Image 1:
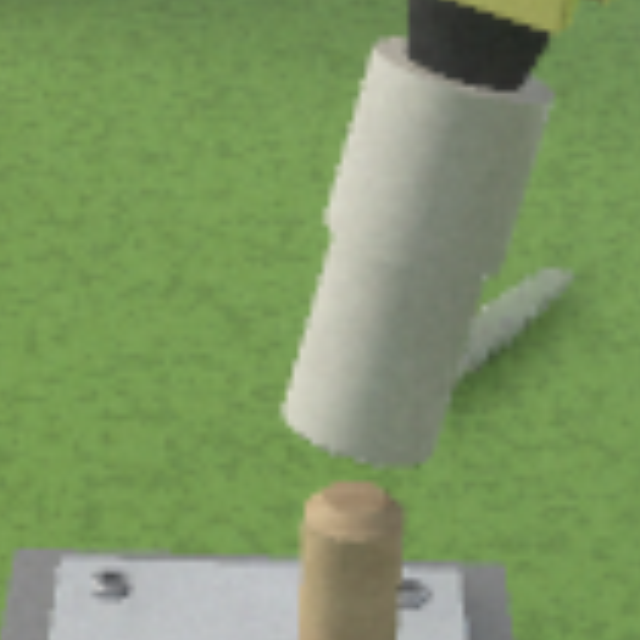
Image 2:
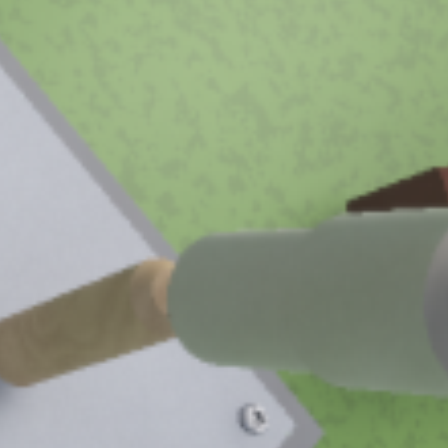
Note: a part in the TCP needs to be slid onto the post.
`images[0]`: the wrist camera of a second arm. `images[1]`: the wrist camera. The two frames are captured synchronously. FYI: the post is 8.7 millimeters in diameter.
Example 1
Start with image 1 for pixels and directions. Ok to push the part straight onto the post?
No. Swing the part's back end 12° left and 9° towards the camera, pivoting on its leading end. Move the part 2.3 mm towards the camera. Then guide it straight on.

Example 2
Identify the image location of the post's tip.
(355, 497)

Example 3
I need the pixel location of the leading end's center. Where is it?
(357, 433)

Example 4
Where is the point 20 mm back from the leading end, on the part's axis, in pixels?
(420, 218)

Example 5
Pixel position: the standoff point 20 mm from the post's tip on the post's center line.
(367, 289)

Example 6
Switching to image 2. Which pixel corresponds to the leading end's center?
(221, 298)

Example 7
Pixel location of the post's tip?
(174, 294)

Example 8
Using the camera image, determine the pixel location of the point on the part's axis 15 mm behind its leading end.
(331, 300)

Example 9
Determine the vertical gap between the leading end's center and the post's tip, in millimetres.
5.0

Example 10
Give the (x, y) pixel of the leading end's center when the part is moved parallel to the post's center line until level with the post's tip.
(188, 310)

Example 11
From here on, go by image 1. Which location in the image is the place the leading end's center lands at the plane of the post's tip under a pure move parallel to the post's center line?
(354, 483)
